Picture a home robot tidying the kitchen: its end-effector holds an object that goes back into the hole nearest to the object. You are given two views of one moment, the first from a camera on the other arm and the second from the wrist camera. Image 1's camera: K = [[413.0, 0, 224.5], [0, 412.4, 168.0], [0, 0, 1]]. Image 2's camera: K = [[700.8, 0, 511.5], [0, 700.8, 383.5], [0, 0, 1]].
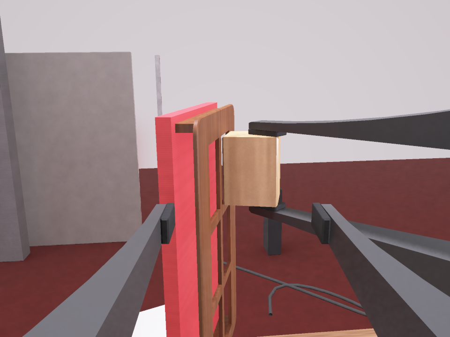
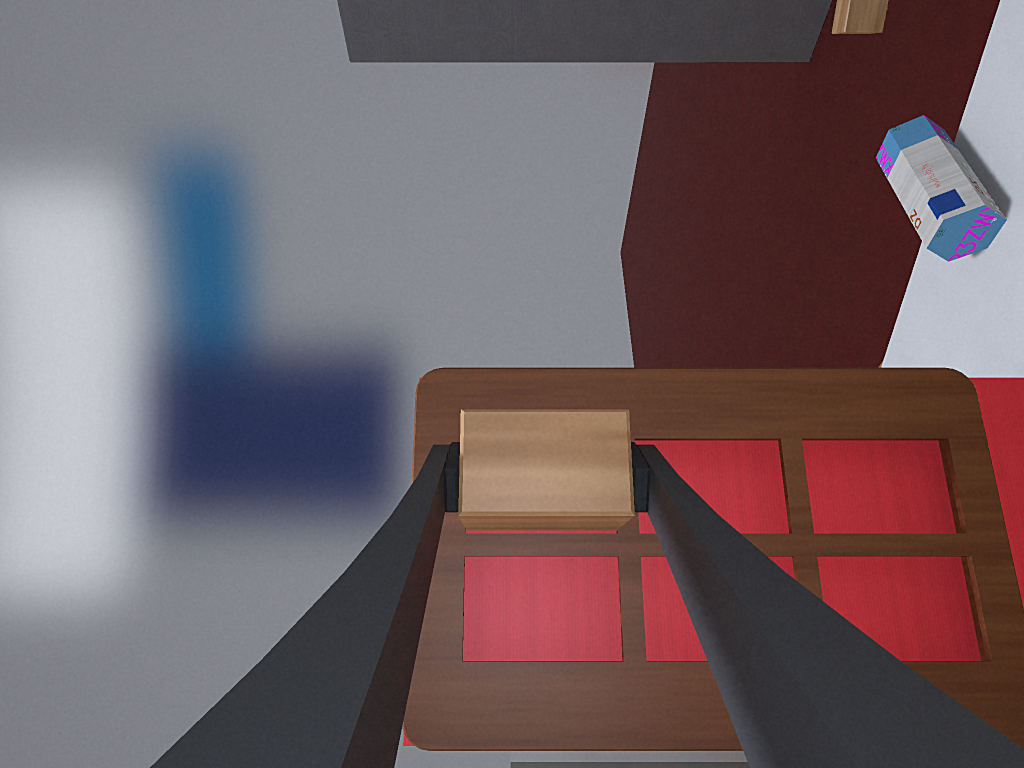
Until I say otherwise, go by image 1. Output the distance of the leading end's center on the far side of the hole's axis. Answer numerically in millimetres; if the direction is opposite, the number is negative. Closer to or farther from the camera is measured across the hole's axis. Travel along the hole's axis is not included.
0.1
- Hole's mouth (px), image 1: [225, 166]
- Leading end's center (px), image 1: [226, 166]
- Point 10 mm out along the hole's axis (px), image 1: [248, 167]
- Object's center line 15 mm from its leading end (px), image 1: [260, 167]
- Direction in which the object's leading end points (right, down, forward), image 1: [-0.98, -0.02, 0.18]
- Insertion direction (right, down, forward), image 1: [-0.98, -0.02, 0.18]
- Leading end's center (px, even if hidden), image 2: [540, 484]
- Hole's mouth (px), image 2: [540, 485]
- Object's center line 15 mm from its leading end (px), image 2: [543, 469]
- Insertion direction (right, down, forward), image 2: [0.00, 0.31, 0.95]
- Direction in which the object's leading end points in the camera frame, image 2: [0.00, 0.31, 0.95]
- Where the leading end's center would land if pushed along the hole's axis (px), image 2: [540, 484]
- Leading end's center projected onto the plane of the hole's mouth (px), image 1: [225, 166]
